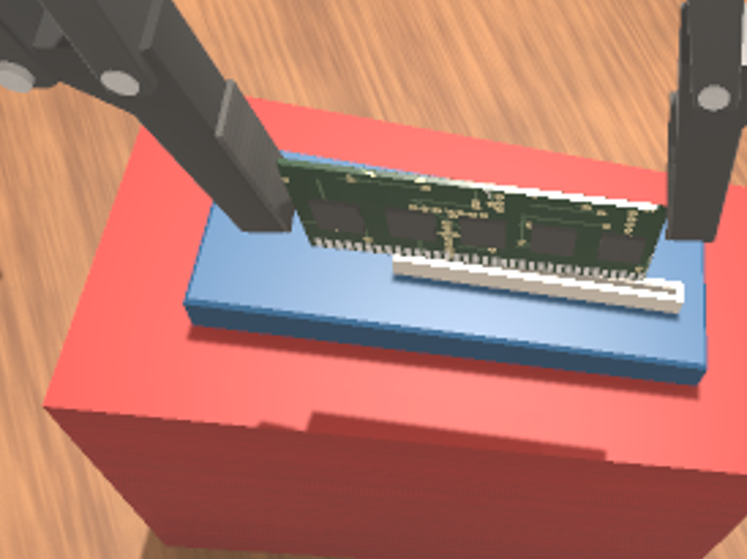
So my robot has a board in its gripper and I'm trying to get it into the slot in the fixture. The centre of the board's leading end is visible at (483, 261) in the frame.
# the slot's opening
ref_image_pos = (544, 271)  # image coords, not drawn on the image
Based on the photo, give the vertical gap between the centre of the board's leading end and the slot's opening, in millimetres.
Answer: 28.5 mm

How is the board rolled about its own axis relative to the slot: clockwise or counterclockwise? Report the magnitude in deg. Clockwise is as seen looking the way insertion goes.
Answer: 0 degrees

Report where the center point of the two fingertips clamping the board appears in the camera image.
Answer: (482, 211)

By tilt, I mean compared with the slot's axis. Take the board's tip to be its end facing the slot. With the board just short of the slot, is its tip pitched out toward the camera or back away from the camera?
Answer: Back away from the camera

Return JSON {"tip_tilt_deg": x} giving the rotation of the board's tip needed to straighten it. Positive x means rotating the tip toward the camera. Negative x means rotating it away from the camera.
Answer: {"tip_tilt_deg": 8}

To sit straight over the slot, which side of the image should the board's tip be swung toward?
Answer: Left

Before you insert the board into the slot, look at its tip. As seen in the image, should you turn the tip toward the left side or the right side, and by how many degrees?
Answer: The left side, 4 degrees

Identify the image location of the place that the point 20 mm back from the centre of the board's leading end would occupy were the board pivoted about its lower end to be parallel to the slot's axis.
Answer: (490, 203)

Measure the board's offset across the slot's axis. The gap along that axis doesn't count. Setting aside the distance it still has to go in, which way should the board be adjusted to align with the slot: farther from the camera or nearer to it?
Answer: Farther

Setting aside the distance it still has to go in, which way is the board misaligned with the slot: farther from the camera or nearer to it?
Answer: Nearer

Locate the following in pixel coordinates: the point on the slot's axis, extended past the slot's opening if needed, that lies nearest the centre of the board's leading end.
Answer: (560, 202)

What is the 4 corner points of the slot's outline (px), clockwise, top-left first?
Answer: (408, 248), (672, 287), (672, 293), (407, 254)

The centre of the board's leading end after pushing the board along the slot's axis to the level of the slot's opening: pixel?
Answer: (475, 328)

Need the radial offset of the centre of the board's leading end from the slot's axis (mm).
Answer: 25.3 mm
